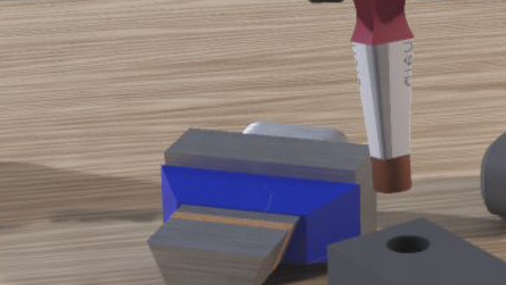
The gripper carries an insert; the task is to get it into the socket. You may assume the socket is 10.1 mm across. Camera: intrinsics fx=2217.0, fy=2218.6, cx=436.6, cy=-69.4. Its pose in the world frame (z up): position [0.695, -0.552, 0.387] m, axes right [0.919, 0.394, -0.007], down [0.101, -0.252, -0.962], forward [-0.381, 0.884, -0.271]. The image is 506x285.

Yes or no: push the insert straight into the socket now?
No. Swing the insert's back end 3° to the right and 8° nearer to the camera, pivoting on its leading end. Move the insert 4 mm to the right and 7 mm nearer to the camera. Then push it straight in.
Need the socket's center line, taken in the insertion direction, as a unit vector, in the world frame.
[0.00, 0.00, -1.00]
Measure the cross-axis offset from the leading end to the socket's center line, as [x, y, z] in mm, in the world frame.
[6.1, -4.5, 0.0]
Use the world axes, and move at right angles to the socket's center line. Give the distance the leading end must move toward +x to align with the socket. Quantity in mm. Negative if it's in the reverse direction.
6
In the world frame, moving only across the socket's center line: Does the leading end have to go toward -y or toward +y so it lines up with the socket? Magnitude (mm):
-y, 5 mm
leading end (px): (392, 188)
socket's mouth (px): (408, 244)
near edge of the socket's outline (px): (408, 252)
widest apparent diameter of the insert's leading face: 37 px
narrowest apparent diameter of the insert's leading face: 9 px
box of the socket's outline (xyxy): [387, 235, 428, 252]
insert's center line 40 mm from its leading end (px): (381, 30)
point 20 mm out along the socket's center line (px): (407, 168)
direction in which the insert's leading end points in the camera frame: [0.06, 0.99, 0.13]
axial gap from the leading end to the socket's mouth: 12 mm
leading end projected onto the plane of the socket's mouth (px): (393, 233)
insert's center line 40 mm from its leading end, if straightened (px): (390, 35)
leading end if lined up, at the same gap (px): (407, 198)
